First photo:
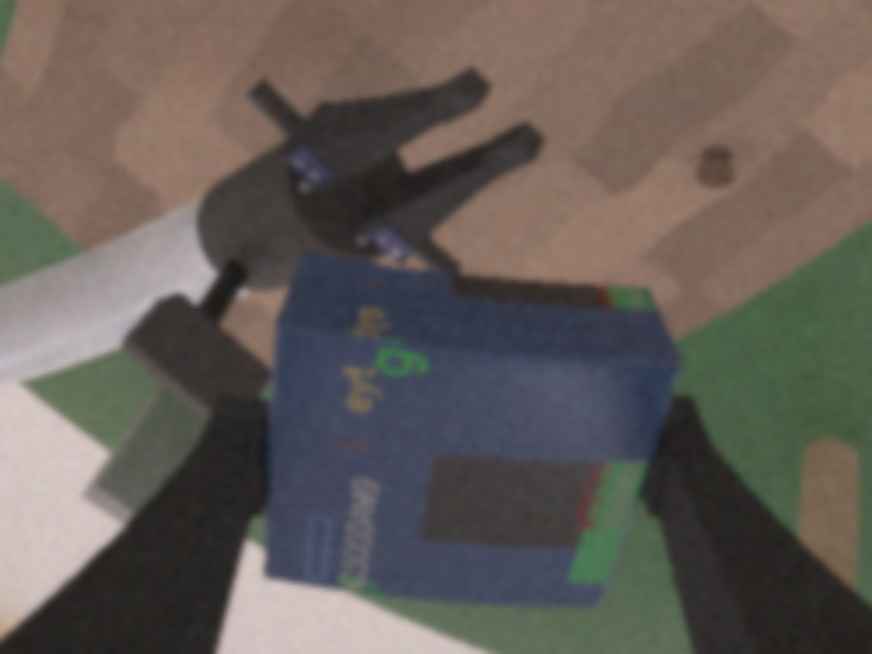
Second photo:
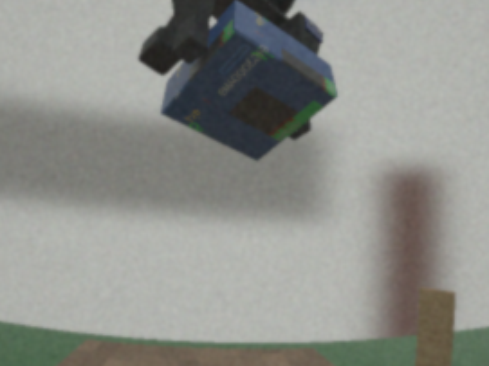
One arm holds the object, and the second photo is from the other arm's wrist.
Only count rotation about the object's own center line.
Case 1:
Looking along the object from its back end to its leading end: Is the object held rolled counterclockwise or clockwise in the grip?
clockwise
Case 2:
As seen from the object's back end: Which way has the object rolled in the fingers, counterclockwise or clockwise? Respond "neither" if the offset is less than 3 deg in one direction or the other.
clockwise
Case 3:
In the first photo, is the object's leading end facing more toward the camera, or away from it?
away
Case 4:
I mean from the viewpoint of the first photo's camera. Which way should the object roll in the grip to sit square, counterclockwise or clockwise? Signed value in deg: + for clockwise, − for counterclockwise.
-8
